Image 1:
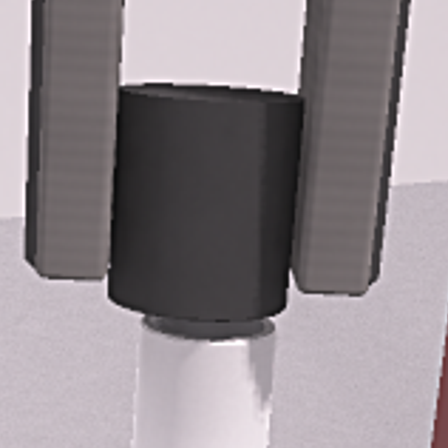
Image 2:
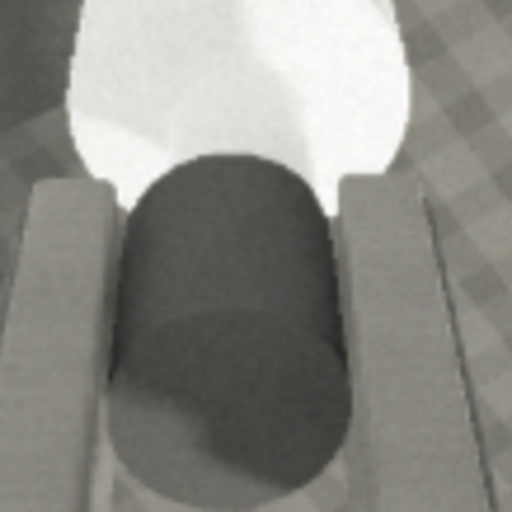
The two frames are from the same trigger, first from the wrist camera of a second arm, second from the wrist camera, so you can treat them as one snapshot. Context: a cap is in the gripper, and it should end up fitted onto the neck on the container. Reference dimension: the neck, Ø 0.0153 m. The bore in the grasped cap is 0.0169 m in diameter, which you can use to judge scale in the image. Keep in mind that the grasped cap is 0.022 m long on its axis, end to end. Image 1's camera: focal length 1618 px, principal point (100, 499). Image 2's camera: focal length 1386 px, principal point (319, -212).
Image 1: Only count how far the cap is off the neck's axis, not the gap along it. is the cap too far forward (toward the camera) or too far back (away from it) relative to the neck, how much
too far back, 0.8 mm
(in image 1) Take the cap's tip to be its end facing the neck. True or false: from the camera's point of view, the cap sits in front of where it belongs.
False
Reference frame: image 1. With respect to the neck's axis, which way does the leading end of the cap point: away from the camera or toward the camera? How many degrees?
3° toward
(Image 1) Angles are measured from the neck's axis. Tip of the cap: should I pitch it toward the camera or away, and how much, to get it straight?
Away, 3°
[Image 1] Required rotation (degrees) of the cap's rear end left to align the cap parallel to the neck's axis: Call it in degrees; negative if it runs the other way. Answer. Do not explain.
0
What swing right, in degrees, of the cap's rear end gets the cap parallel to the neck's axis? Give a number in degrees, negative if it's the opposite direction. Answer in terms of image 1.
0
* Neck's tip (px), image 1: (208, 322)
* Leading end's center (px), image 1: (196, 302)
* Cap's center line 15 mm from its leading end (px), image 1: (206, 163)
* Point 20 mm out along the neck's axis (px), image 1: (222, 138)
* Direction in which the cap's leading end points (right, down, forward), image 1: [-0.05, 0.94, 0.32]
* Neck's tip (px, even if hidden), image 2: (242, 234)
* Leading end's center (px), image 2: (227, 240)
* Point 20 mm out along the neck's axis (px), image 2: (246, 391)
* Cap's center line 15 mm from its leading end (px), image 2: (228, 348)
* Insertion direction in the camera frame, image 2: [-0.07, -0.36, 0.93]
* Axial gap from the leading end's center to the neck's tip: 2.0 mm
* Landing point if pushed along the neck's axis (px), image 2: (227, 227)
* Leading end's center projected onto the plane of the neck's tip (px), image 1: (195, 319)
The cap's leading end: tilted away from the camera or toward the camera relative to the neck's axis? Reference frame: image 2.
Away
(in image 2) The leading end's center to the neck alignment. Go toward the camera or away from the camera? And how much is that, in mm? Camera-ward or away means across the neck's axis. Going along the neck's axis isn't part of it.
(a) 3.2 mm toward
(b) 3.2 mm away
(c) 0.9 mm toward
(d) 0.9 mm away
d
